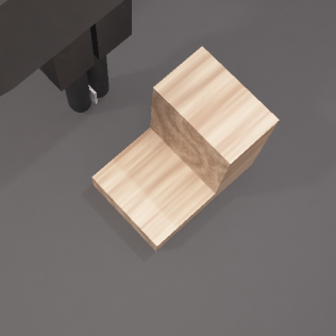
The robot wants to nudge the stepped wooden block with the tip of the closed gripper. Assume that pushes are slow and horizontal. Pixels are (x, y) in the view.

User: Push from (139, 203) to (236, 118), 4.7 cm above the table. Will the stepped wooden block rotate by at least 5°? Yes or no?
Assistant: Yes
